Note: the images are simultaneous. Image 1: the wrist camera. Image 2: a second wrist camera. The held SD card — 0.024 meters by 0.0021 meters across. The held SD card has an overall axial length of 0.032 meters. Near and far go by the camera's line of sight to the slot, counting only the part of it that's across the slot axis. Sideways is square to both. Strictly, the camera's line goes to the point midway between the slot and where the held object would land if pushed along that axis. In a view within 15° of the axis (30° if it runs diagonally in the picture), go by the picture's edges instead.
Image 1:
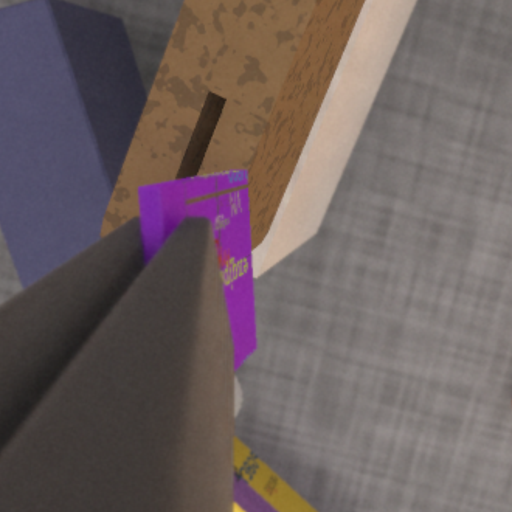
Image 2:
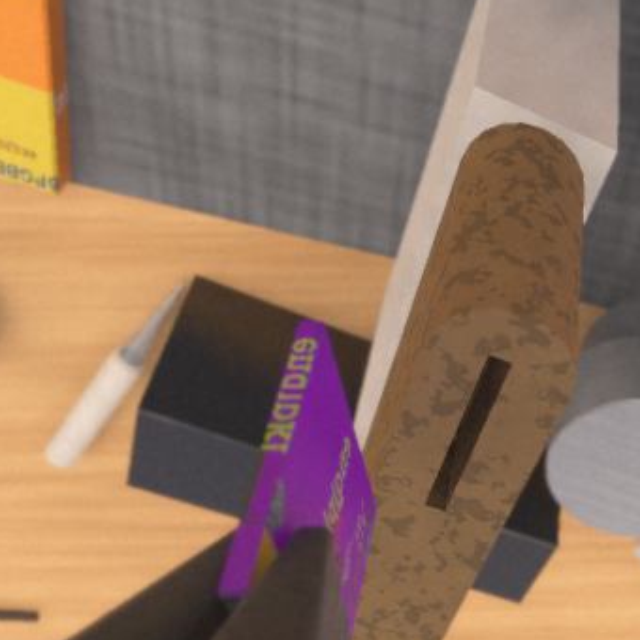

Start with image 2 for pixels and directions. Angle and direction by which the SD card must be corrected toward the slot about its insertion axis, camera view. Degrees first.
25° clockwise

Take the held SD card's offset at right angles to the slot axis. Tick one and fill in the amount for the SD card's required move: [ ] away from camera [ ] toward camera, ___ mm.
Away from camera, 7.0 mm

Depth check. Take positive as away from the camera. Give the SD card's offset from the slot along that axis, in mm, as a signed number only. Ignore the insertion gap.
-7.0

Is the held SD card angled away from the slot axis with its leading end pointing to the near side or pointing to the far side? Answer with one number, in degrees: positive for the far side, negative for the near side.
0

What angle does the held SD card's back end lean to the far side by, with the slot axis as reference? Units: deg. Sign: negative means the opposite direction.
0
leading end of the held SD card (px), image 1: (244, 260)
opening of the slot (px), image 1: (186, 176)
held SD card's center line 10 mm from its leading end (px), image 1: (223, 273)
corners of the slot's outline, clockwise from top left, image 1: (209, 90), (226, 99), (164, 258), (147, 250)
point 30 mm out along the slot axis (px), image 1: (95, 193)
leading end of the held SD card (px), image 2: (342, 421)
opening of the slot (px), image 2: (465, 439)
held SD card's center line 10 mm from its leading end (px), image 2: (325, 493)
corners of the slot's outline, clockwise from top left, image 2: (488, 354), (512, 363), (445, 511), (424, 505)
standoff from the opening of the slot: 9.2 mm
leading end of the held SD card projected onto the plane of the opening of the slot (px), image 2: (357, 363)
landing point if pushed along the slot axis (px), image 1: (260, 250)

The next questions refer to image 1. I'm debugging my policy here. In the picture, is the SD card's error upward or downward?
Downward

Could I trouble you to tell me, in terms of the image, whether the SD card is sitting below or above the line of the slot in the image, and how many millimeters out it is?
Below, 13.4 mm
